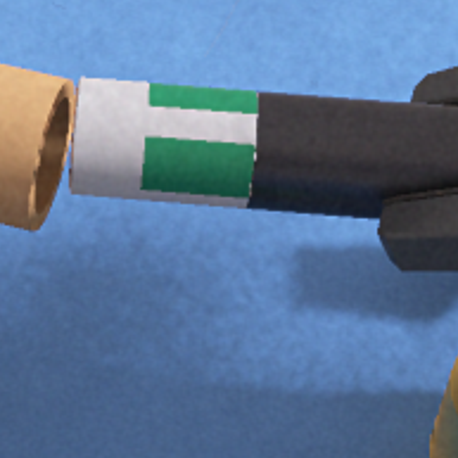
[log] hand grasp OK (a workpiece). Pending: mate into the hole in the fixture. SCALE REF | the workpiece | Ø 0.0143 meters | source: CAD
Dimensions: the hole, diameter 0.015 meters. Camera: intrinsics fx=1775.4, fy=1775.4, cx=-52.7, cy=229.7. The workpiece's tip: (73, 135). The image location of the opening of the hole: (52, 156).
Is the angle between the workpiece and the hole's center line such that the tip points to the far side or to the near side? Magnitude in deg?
near side, 9 deg
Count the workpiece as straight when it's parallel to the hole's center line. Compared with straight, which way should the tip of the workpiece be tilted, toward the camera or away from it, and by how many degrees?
Away from the camera, 9°
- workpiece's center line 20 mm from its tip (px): (238, 148)
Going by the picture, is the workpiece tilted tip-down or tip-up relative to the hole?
tip-down
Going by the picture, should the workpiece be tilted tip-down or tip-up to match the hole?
tip-up
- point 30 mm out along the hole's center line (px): (292, 213)
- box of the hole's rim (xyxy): [34, 97, 70, 214]
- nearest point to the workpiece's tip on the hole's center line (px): (71, 160)
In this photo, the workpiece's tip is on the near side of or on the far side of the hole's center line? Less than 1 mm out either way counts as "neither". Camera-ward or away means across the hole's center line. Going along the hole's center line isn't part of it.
near side
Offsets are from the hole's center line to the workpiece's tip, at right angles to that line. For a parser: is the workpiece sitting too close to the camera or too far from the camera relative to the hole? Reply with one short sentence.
It is too close to the camera.
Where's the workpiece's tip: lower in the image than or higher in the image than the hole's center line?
higher
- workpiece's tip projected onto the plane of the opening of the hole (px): (53, 131)
